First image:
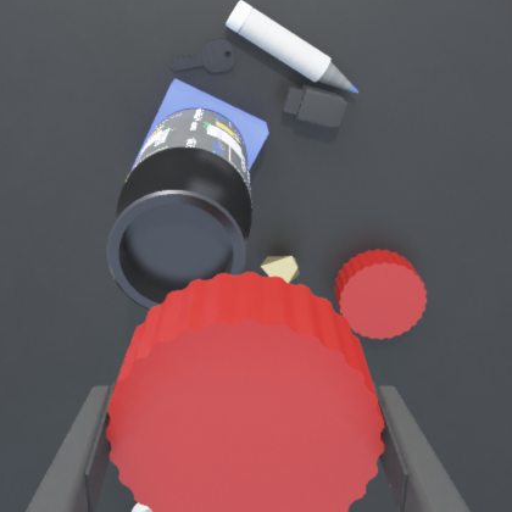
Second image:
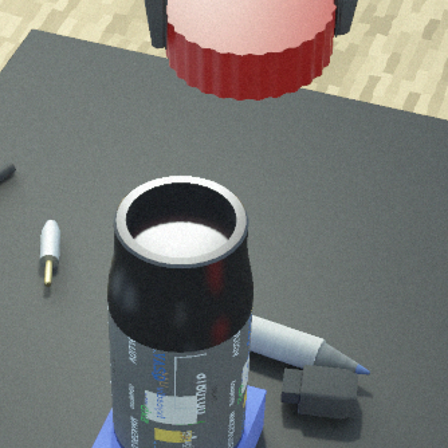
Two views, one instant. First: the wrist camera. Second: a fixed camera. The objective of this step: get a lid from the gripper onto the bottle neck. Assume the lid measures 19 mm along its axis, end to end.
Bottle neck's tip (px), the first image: [176, 256]
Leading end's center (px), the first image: [244, 379]
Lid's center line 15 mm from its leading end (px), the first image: [244, 426]
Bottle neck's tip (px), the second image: [181, 218]
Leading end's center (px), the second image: [248, 48]
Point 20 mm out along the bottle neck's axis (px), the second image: [181, 180]
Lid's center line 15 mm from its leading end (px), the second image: [249, 13]
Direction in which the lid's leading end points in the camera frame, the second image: [0.05, 0.64, 0.77]
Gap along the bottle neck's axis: 75.7 mm
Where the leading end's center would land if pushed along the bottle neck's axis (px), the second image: [240, 204]
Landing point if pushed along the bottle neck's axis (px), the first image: [240, 243]

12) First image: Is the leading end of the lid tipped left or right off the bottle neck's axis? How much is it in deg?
Right, 2 deg

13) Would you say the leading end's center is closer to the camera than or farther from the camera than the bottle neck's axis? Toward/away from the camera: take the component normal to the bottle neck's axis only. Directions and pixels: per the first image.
Closer

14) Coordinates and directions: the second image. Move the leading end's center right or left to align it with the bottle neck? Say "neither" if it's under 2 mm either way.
Left

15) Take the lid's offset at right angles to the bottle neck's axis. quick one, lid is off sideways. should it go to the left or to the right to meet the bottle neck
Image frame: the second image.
to the left
